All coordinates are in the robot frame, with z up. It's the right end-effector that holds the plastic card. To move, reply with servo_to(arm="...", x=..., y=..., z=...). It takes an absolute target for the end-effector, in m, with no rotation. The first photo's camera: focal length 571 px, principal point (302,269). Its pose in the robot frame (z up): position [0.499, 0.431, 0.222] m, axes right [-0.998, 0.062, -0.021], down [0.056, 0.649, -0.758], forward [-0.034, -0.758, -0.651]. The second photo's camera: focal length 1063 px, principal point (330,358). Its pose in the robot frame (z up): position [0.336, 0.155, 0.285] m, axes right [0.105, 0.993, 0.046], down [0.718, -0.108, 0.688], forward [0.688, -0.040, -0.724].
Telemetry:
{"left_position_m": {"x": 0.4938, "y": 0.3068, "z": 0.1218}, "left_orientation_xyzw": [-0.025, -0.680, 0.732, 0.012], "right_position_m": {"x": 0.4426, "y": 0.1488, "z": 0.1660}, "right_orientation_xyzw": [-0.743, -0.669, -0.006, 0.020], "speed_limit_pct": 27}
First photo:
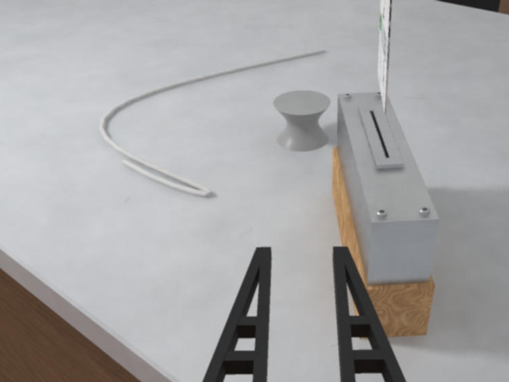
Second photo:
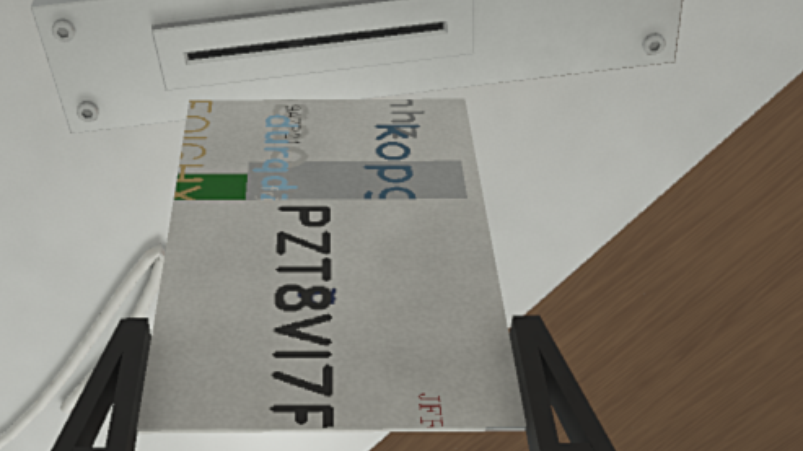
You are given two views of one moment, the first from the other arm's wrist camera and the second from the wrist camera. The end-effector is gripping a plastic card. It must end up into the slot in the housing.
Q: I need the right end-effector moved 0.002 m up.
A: servo_to(arm="right", x=0.4426, y=0.1488, z=0.1680)

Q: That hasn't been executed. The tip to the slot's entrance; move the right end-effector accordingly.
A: servo_to(arm="right", x=0.4420, y=0.1474, z=0.1429)
